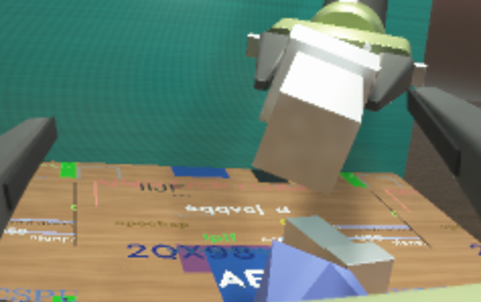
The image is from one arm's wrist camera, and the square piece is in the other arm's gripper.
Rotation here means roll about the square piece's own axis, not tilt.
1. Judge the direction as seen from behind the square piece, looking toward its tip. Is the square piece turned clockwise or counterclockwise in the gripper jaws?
Counterclockwise
